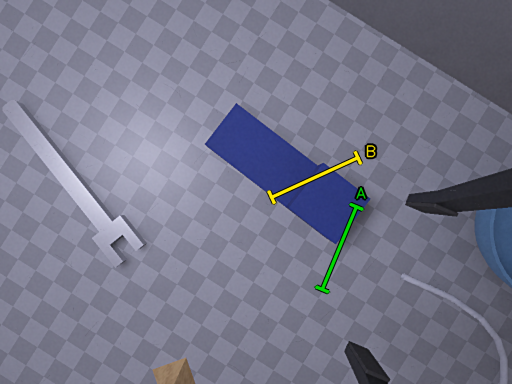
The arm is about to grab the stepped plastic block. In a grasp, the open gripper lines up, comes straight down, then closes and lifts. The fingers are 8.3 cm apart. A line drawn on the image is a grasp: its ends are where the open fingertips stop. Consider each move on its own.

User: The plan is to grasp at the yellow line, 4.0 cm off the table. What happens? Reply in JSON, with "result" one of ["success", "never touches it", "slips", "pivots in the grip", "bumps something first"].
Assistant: {"result": "never touches it"}

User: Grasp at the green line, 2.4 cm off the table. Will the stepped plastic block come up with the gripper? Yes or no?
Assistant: No
